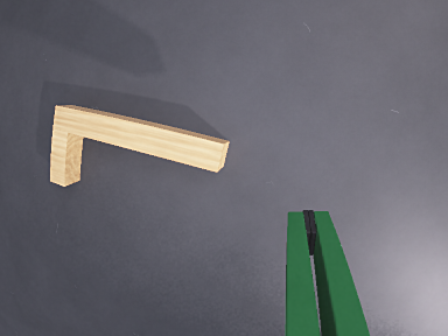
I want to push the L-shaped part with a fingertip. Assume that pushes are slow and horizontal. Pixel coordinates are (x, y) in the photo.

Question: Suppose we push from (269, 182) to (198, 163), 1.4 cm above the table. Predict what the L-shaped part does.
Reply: It slides along with almost no turn.
